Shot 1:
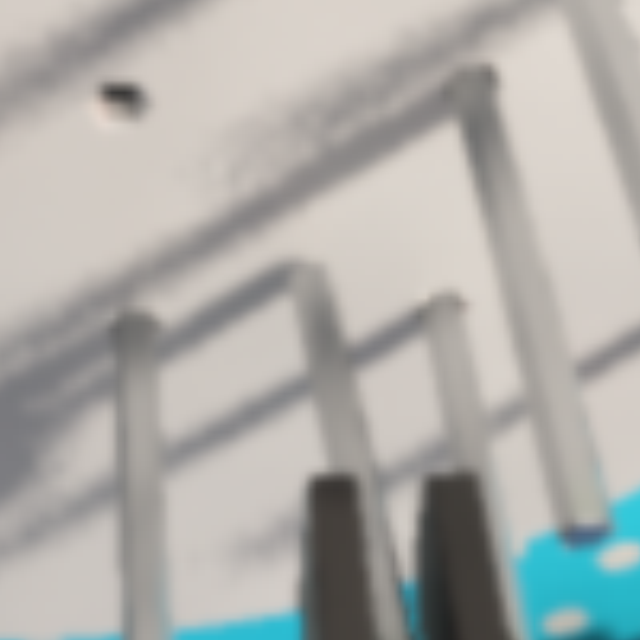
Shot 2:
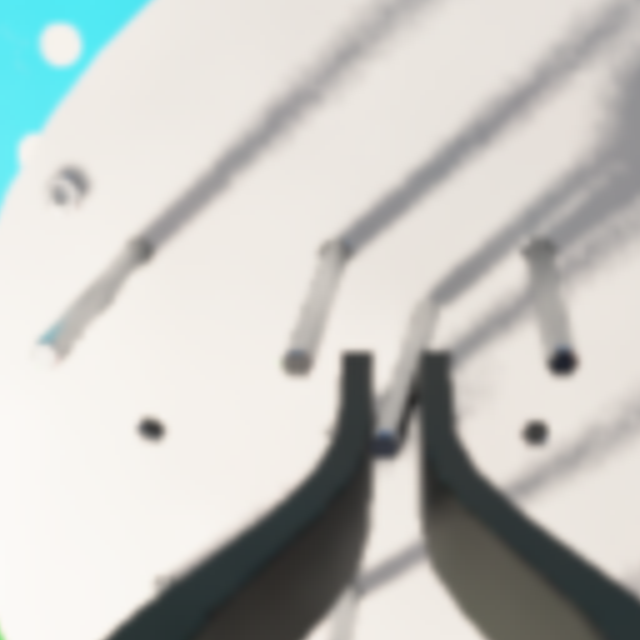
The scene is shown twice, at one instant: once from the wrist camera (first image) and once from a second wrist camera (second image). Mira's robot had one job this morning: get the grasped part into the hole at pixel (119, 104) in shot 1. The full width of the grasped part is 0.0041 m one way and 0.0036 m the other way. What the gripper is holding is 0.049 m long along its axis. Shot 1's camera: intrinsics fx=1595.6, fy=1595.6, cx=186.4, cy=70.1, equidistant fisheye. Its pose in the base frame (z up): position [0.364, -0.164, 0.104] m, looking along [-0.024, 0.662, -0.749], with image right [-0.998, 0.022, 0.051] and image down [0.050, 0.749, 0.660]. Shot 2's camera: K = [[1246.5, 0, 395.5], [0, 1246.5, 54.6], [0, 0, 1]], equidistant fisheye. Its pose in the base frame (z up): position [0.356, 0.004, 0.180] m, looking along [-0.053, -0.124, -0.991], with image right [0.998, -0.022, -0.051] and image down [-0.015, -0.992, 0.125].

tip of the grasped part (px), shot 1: [310, 274]
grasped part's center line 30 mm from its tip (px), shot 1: [371, 558]
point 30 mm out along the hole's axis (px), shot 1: [129, 398]
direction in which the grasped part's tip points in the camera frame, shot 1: [-0.11, -0.67, 0.73]
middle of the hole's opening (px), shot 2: [537, 434]
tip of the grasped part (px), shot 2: [426, 310]
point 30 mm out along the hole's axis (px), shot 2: [549, 529]
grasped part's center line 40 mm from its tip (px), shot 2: [394, 416]
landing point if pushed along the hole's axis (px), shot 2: [427, 307]
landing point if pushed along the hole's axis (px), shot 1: [308, 261]

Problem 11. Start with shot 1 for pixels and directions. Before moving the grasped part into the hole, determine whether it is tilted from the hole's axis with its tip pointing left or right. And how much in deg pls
left, 4°

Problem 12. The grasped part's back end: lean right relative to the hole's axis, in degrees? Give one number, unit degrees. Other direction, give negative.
+4

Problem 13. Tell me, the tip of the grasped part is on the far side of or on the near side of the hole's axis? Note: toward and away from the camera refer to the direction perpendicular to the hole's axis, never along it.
far side

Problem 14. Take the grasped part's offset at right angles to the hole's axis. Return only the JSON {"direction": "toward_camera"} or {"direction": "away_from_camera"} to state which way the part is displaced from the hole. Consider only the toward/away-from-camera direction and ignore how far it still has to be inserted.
{"direction": "away_from_camera"}

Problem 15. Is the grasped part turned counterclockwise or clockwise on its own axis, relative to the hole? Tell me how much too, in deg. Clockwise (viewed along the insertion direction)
Unclear from this view: probably between 28° clockwise and 13° counterclockwise. I'd look again from closer, or from another side.

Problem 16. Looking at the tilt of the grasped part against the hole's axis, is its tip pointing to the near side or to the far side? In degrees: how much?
near side, 1°

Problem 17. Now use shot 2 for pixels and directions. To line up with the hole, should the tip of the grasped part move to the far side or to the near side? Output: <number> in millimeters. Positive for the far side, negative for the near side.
+21.2

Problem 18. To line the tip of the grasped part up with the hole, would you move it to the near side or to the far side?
far side
